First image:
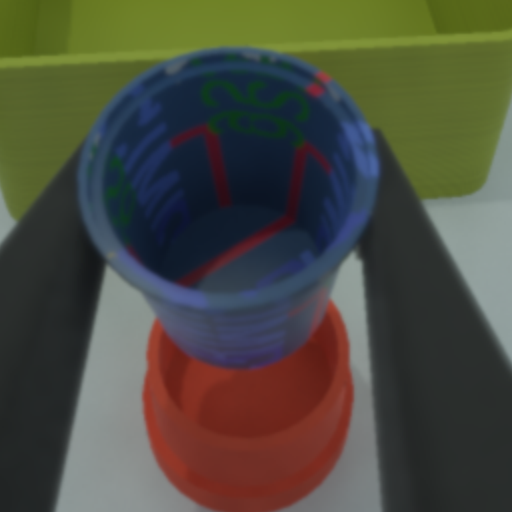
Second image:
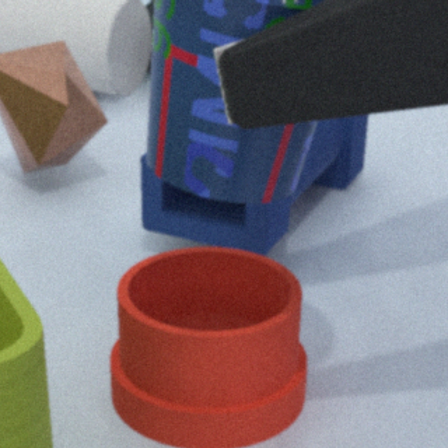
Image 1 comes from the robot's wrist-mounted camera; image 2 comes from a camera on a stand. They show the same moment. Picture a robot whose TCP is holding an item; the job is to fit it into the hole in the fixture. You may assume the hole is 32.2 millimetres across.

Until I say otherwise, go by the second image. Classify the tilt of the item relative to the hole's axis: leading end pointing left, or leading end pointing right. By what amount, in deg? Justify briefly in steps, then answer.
Leading end at [221, 170]
20 mm back along its center line: [241, 62]
If it were straight, that would be at [223, 61]
The difference has a component of 18.1 px right
At about 5.76 px/mm, that's 18.1 / 5.76 = 3.1 mm
Its top leans asin(3.1 / 20) = 9° that way, so its leading end points left
Answer: 9° left
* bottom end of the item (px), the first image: [242, 281]
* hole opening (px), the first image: [248, 347]
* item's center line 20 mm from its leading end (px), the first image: [235, 224]
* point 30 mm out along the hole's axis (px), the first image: [248, 254]
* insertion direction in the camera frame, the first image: [-0.04, 0.72, 0.70]
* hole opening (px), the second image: [209, 288]
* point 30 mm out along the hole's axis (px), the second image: [211, 142]
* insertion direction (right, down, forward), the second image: [-0.03, 0.82, 0.57]
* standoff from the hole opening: 25.0 mm
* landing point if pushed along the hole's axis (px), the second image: [219, 290]
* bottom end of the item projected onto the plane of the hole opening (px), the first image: [243, 356]
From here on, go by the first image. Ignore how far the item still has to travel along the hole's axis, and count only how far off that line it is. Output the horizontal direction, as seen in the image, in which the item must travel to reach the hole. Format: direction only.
right
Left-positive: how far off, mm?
1.0 mm
